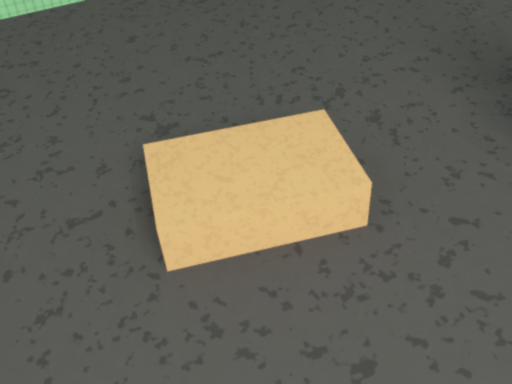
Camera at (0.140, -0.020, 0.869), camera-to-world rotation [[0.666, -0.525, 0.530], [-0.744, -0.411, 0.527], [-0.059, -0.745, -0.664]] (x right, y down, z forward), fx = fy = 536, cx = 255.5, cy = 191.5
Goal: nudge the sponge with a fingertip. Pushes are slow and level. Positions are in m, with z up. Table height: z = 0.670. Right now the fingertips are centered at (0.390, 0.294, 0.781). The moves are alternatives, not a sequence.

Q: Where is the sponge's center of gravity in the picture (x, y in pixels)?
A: (252, 183)

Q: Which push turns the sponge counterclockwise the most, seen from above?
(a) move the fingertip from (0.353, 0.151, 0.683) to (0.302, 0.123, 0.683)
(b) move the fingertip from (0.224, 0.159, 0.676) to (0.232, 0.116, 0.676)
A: (b)

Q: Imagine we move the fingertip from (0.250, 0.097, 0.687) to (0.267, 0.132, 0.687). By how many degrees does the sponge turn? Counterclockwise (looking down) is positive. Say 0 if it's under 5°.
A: -14

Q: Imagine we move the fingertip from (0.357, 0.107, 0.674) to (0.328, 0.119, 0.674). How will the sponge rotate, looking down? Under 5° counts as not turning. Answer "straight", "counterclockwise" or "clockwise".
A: straight
